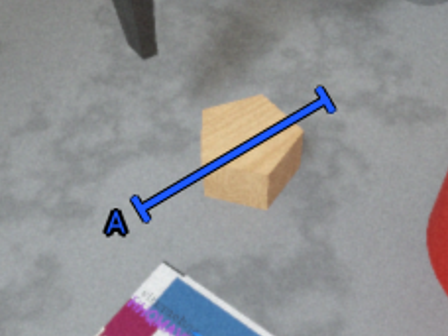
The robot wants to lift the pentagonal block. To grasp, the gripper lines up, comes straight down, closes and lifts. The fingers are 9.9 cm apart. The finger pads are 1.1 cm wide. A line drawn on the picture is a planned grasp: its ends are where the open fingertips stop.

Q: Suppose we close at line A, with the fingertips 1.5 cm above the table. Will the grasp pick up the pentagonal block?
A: Yes.
